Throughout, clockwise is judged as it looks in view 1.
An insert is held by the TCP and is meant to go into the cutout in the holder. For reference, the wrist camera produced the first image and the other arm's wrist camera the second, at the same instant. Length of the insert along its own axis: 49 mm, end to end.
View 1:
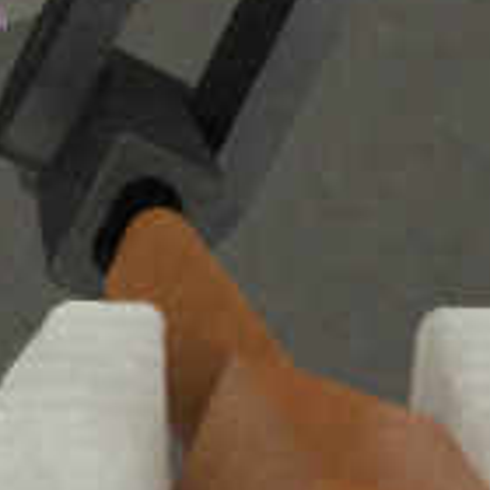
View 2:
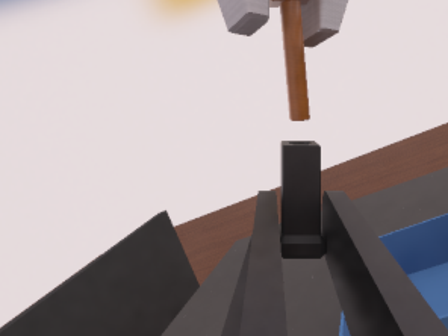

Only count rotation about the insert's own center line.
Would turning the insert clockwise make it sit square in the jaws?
no

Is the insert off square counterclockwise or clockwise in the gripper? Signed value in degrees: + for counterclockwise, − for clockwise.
-23
